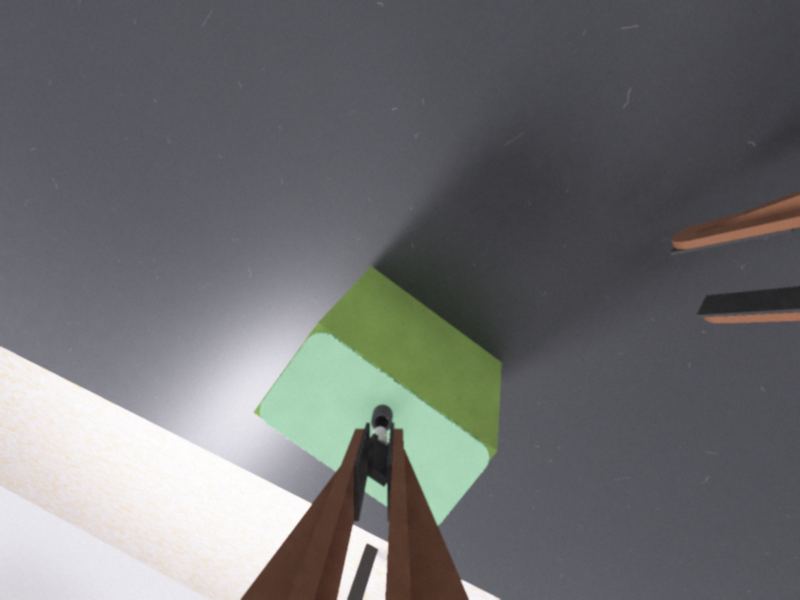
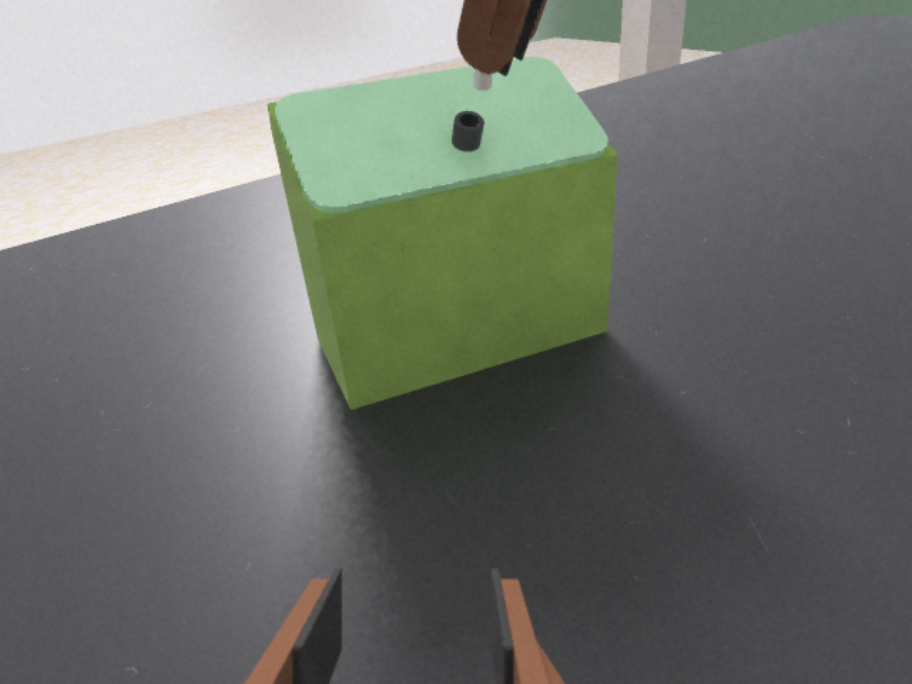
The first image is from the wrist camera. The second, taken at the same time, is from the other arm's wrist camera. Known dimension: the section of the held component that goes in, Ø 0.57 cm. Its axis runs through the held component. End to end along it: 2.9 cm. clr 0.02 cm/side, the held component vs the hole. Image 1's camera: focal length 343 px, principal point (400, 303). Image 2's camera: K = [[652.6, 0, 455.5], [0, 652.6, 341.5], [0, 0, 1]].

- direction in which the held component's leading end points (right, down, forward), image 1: [-0.05, -0.10, 0.99]
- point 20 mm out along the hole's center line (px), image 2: (478, 63)
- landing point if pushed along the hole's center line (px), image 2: (475, 123)
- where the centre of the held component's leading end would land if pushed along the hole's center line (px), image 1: (382, 417)
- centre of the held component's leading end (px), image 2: (481, 84)

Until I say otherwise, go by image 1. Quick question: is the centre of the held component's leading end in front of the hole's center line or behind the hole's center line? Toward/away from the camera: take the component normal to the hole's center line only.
in front

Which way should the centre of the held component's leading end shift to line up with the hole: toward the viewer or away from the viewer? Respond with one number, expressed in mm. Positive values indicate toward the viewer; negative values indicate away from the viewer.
-2.2
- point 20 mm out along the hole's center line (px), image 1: (378, 446)
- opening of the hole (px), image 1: (381, 422)
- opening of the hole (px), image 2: (469, 120)
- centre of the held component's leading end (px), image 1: (380, 433)
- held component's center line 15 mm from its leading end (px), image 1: (379, 453)
